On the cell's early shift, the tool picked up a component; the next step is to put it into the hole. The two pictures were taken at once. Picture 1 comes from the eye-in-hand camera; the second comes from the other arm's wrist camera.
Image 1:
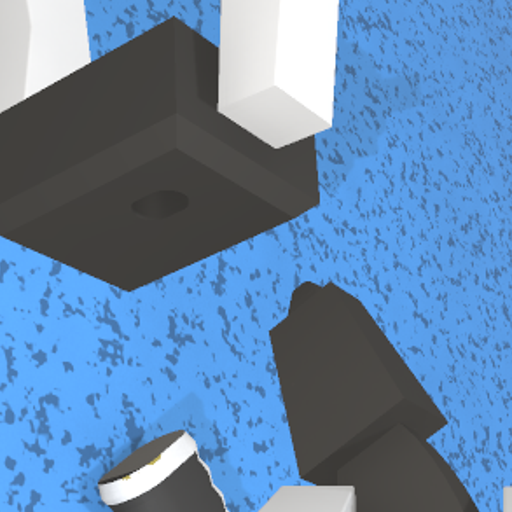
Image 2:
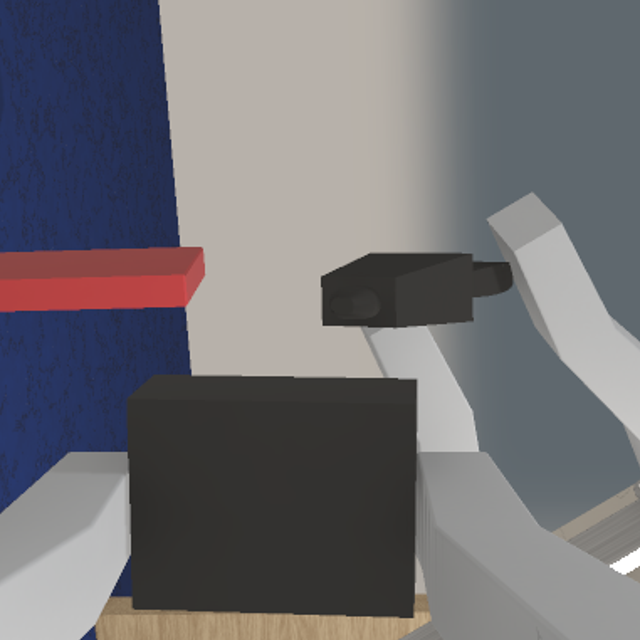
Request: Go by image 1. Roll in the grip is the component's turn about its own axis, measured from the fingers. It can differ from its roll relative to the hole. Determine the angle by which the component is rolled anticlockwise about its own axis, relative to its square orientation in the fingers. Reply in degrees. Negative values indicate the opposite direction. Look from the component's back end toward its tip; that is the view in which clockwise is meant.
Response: +32

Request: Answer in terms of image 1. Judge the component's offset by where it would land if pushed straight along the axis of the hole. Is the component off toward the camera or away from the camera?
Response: away from the camera

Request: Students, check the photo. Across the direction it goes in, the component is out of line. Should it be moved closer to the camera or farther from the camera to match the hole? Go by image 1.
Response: Closer

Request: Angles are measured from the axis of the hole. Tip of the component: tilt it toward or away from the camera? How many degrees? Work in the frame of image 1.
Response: Toward, 15°

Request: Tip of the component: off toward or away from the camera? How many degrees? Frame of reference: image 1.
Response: Away, 15°

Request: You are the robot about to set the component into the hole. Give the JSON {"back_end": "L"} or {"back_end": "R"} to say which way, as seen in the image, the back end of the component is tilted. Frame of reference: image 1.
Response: {"back_end": "R"}

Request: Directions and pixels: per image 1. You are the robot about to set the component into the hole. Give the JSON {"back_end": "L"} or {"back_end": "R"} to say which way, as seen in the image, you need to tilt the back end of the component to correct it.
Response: {"back_end": "L"}

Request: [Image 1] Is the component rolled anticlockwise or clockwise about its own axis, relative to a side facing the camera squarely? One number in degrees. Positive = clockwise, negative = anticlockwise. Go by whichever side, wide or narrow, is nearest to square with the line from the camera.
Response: -24
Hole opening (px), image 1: [160, 205]
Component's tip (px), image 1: [302, 289]
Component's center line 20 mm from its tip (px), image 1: [353, 400]
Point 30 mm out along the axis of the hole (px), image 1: [163, 437]
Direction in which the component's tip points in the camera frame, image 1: [-0.42, -0.72, 0.55]
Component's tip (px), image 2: [342, 305]
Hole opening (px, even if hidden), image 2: [322, 491]
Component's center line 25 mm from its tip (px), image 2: [413, 288]
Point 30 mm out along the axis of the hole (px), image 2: [340, 432]
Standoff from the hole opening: 3.4 mm
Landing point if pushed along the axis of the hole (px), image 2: [340, 309]
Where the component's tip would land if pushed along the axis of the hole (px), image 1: [301, 267]
